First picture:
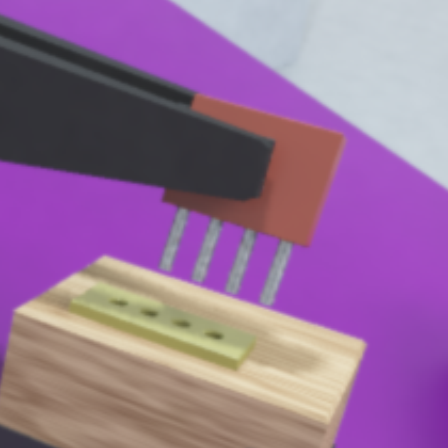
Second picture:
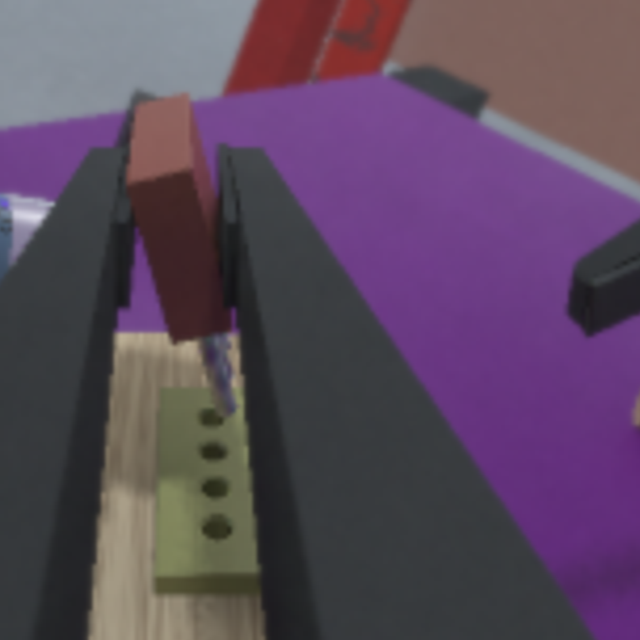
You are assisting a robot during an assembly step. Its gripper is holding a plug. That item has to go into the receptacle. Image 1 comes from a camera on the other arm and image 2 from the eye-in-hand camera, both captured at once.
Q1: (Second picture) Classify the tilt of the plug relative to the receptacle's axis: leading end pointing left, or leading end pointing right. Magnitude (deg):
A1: right, 15 deg
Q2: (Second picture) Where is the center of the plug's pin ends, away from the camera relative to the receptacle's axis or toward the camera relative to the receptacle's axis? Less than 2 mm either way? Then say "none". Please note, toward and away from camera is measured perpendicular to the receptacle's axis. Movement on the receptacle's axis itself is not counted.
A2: away
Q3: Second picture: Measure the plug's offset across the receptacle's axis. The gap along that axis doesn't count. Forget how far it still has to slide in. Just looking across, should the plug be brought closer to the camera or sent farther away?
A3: closer
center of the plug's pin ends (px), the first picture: [213, 286]
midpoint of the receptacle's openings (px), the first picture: [164, 317]
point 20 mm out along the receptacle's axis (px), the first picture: [184, 236]
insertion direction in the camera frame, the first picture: [-0.18, 0.91, 0.37]
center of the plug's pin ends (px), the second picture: [223, 362]
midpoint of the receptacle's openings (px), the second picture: [213, 467]
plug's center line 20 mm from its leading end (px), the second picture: [191, 248]
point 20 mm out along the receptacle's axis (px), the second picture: [216, 348]
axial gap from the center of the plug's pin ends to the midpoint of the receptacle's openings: 11 mm
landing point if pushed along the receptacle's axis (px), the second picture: [221, 427]
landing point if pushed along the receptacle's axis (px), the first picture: [201, 332]
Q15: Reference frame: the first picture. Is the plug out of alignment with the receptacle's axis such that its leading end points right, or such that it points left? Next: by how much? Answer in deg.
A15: left, 4 deg
